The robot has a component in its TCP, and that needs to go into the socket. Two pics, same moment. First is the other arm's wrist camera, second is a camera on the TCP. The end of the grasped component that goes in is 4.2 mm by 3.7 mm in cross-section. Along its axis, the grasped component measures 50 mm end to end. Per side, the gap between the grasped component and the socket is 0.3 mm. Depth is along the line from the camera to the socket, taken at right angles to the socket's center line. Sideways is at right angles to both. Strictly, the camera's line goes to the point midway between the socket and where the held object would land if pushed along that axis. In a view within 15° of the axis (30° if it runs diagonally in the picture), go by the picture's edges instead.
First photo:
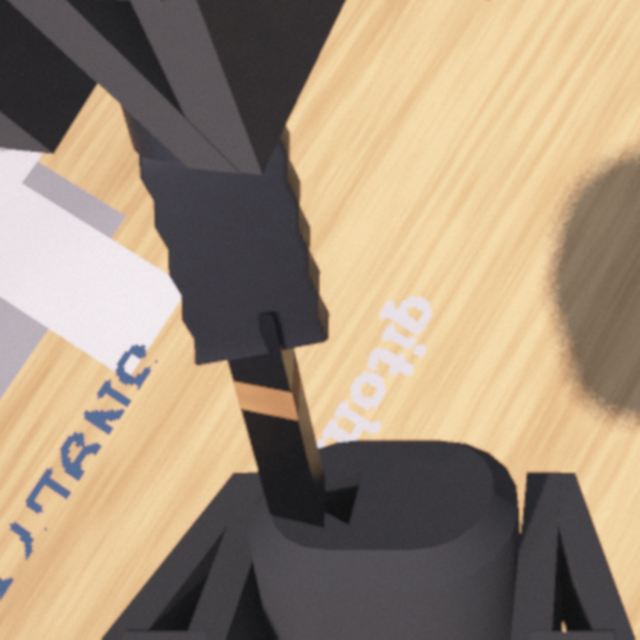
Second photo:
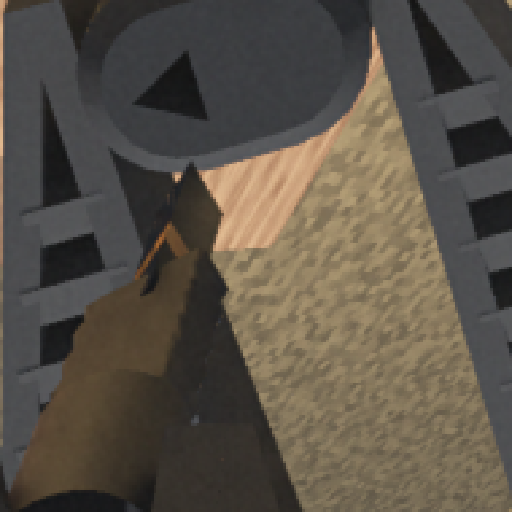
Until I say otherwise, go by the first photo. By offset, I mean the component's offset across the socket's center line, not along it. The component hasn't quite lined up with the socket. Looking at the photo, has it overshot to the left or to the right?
It has overshot to the left.

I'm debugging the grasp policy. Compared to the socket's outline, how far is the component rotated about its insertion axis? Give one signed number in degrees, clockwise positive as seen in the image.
-13°

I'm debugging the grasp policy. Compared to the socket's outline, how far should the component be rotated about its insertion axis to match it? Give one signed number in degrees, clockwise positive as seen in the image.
13°

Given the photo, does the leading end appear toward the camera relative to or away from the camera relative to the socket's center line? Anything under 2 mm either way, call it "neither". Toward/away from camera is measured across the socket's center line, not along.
Toward

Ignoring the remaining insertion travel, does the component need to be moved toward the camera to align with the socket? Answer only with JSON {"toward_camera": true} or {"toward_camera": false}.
{"toward_camera": false}

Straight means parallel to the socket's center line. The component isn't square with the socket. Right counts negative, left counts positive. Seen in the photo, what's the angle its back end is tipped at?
3°
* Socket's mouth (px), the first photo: (336, 496)
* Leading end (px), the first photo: (307, 508)
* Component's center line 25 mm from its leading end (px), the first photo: (227, 195)
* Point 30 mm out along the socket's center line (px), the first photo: (280, 143)
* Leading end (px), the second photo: (191, 193)
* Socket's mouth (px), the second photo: (176, 91)
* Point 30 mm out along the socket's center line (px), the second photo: (123, 290)
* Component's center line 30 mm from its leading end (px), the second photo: (109, 443)
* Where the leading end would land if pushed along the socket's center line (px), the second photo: (196, 166)
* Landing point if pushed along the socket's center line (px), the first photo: (316, 557)

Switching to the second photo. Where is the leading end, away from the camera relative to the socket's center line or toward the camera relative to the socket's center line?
Away

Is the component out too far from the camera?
Yes
